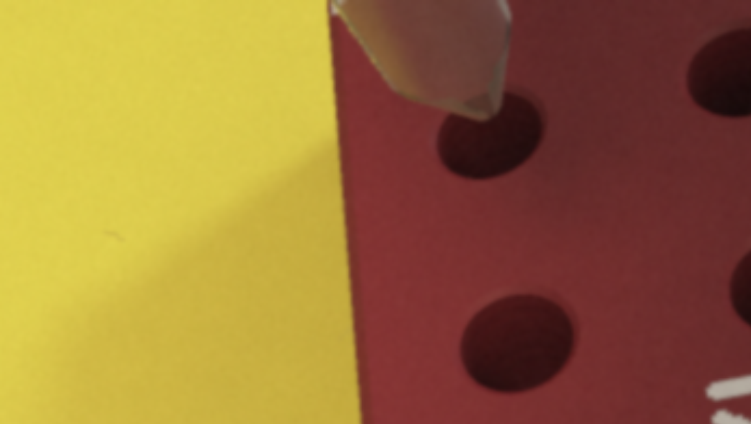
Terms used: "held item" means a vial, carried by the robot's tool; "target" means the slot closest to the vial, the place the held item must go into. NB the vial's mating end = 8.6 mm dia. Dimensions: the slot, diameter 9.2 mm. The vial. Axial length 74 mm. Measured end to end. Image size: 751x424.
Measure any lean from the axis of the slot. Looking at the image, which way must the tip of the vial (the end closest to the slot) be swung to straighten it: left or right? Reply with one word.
left
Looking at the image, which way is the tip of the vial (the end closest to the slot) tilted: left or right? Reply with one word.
right
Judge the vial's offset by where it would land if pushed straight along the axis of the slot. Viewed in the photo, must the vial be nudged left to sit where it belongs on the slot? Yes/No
Yes
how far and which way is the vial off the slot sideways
3.4 mm right
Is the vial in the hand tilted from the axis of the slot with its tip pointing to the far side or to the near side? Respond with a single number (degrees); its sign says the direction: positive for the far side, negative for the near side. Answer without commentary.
3
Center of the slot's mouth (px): [514, 338]
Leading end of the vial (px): [485, 105]
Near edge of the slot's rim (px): [530, 385]
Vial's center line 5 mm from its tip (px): [459, 64]
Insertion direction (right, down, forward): [0.35, 0.42, 0.84]
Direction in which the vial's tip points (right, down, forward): [0.47, 0.33, 0.82]
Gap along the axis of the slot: 28.5 mm
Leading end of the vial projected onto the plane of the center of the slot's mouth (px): [556, 328]
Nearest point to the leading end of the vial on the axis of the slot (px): [435, 120]
